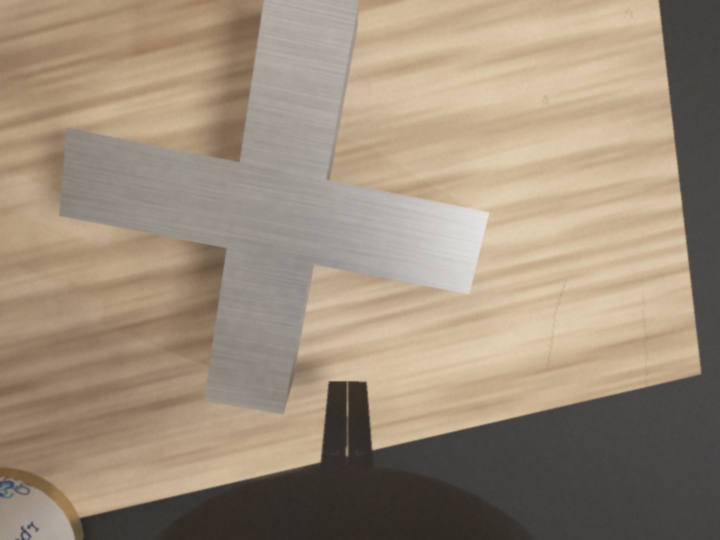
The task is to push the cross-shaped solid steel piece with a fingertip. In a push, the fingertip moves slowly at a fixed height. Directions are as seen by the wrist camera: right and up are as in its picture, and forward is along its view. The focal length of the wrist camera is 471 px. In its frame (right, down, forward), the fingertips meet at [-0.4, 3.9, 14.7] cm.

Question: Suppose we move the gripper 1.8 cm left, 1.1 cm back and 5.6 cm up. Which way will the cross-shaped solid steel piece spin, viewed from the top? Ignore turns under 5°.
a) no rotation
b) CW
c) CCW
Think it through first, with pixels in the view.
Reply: The push goes from [347, 395] to [285, 210].
In the view, it goes mostly up.
The center of mass is at [281, 212].
The push's line passes through the center of mass.
Pushing up, through the center of mass, slides it with almost no turn.
Answer: a

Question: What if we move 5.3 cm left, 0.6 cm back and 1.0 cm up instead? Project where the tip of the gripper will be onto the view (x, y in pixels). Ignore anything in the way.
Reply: [169, 367]
